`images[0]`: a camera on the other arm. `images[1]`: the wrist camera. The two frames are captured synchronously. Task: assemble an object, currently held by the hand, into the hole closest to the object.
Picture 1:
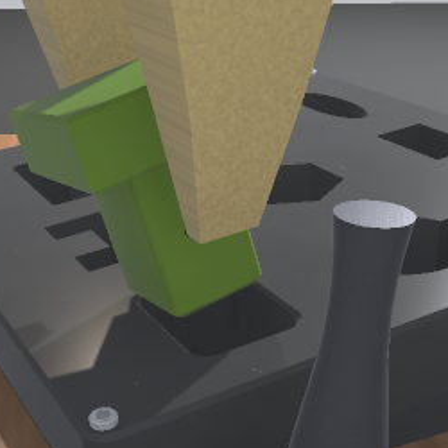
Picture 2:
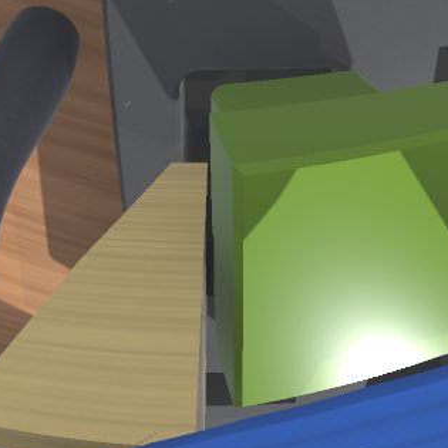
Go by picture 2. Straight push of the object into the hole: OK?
Not yet. Swing the object's back end 12° left and 6° to the far side, pivoting on its tip. Shift the object 5 mm left and 3 mm to the far side. Then push it straight in.
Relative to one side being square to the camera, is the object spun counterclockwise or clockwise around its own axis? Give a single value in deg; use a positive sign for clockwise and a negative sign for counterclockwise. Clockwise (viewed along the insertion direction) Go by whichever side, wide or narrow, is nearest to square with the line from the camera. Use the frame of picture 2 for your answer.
32
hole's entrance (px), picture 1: x=214, y=307
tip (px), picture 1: x=193, y=285
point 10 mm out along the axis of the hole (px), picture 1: x=211, y=270
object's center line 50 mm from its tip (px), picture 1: x=126, y=79
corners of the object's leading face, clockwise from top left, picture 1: x=132, y=289, x=203, y=256, x=260, y=279, x=181, y=318
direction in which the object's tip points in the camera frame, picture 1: [0.31, 0.85, 0.43]
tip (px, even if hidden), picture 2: x=286, y=127
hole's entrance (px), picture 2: x=264, y=127
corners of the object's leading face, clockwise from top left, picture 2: x=215, y=88, x=354, y=73, x=348, y=160, x=217, y=179
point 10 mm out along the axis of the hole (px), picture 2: x=268, y=154
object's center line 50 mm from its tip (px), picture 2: x=395, y=277
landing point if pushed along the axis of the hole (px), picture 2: x=283, y=113
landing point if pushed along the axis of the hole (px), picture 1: x=194, y=304
